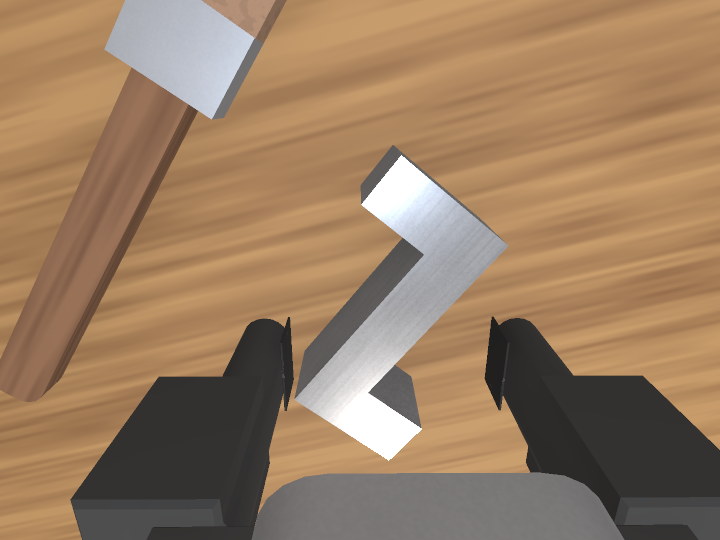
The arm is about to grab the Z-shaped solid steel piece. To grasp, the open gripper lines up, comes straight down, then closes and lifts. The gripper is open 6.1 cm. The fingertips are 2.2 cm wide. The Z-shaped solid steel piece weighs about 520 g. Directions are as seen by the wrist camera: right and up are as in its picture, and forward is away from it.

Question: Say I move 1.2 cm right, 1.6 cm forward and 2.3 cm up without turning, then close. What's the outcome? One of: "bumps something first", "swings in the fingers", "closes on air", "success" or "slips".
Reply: success
